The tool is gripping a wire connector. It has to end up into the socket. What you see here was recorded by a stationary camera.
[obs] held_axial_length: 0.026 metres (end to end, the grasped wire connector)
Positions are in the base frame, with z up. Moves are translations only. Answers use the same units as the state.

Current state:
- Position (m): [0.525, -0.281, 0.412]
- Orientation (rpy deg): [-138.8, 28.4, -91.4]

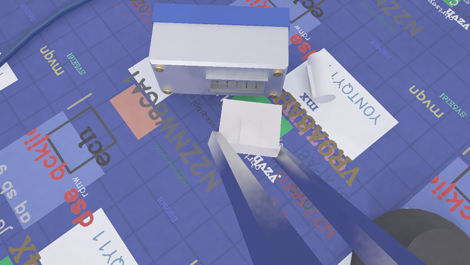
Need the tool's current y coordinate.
-0.281

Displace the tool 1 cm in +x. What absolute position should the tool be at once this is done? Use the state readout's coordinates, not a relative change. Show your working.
Now at [0.525, -0.281, 0.412]
Move by [0.010, 0.000, 0.000]
x: 0.525 + 0.010 = 0.535
y: -0.281 + 0.000 = -0.281
z: 0.412 + 0.000 = 0.412
=> [0.535, -0.281, 0.412]

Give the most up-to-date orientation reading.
[-138.8, 28.4, -91.4]
